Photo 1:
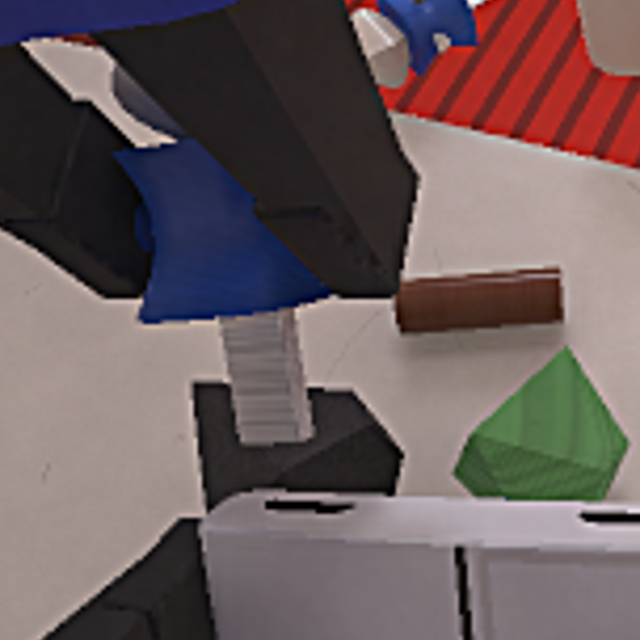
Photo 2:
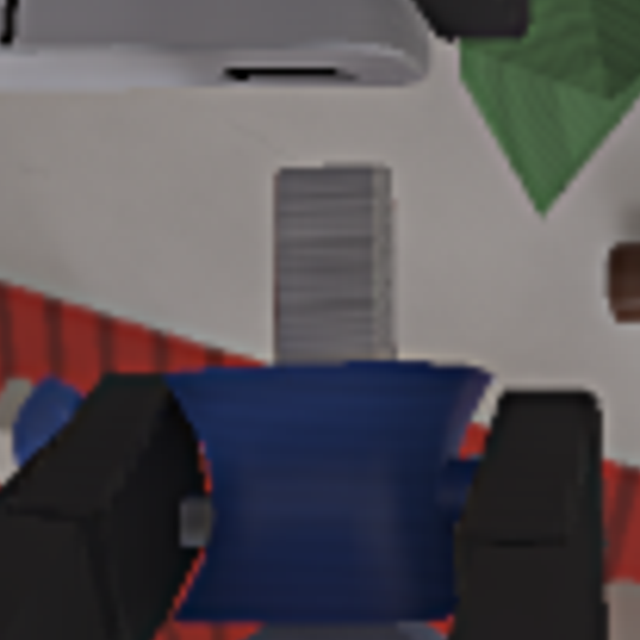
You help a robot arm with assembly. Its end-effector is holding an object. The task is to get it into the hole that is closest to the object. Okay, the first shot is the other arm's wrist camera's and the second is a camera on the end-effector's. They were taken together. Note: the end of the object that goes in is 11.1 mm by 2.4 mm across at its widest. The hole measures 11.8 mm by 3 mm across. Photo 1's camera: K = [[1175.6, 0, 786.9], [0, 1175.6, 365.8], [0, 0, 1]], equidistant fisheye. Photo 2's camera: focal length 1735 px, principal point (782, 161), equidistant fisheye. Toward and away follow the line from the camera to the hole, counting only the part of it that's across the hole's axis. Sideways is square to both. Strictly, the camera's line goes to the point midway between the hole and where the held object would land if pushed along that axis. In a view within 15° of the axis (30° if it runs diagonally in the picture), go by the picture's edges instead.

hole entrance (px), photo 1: (306, 506)
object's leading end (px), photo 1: (273, 440)
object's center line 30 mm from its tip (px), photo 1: (237, 206)
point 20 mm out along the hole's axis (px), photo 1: (293, 352)
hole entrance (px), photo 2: (284, 73)
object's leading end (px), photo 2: (328, 168)
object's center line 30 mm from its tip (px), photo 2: (336, 512)
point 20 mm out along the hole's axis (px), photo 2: (269, 299)
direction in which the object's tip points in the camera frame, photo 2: [-0.06, -0.98, 0.20]
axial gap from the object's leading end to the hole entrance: 8 mm
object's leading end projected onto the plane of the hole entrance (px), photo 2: (334, 76)
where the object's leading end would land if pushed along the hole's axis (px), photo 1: (280, 502)
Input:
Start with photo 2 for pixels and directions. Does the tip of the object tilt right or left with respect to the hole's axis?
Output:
left
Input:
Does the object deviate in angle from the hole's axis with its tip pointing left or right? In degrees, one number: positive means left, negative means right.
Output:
4
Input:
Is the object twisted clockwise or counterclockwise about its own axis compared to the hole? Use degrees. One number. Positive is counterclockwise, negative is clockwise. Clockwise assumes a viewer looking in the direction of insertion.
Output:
-4
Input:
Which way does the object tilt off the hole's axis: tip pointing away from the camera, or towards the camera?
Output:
away
